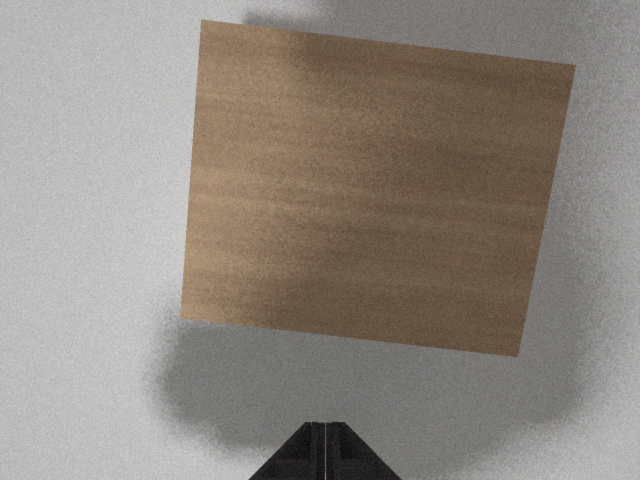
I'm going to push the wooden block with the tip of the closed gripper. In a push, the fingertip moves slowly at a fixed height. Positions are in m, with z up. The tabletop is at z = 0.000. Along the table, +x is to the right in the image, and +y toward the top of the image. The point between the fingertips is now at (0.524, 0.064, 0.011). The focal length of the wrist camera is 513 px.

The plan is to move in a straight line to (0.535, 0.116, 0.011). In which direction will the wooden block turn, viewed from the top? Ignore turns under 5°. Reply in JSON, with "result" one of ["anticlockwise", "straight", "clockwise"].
{"result": "anticlockwise"}

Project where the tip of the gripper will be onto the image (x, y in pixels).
(375, 249)

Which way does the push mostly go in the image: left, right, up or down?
up

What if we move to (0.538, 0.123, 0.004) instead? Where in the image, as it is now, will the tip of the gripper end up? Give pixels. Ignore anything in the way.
(383, 215)
